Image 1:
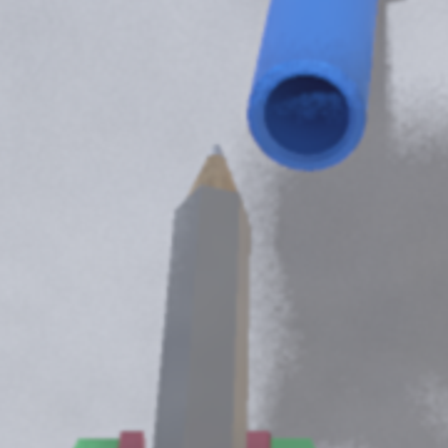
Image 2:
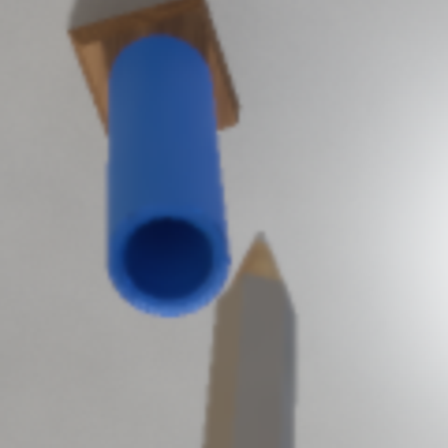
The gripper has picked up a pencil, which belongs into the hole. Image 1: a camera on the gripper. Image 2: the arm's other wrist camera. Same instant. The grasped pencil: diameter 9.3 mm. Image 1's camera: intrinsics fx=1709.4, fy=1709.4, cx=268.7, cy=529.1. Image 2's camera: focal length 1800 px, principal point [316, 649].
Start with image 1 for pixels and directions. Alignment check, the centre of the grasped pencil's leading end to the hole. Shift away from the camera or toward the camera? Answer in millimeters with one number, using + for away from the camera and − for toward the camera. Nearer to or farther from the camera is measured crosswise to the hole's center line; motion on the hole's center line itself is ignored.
-5.8
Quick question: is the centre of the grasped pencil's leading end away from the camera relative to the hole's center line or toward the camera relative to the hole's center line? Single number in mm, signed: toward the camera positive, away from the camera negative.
-5.8
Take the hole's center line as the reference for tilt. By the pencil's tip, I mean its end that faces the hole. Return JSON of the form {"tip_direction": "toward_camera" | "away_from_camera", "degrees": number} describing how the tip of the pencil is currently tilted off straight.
{"tip_direction": "away_from_camera", "degrees": 2}
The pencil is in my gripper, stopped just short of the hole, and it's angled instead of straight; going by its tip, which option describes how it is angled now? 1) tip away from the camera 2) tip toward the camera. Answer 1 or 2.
1
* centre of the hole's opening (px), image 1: [306, 117]
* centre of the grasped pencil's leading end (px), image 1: [216, 147]
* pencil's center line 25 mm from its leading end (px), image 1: [211, 243]
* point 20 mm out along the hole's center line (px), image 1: [294, 193]
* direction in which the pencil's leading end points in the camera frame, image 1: [0.00, -0.62, 0.79]
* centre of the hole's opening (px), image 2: [168, 262]
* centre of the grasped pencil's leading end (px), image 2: [260, 234]
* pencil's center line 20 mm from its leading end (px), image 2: [256, 313]
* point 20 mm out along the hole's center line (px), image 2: [172, 339]
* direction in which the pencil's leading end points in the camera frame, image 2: [0.00, -0.62, 0.79]
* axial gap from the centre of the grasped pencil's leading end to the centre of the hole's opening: 1.4 mm
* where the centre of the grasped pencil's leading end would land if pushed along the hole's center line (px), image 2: [260, 229]
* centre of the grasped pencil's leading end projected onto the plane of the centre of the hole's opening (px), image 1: [218, 142]
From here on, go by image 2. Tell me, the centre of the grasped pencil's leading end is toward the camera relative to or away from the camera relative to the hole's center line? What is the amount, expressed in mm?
toward, 3.2 mm
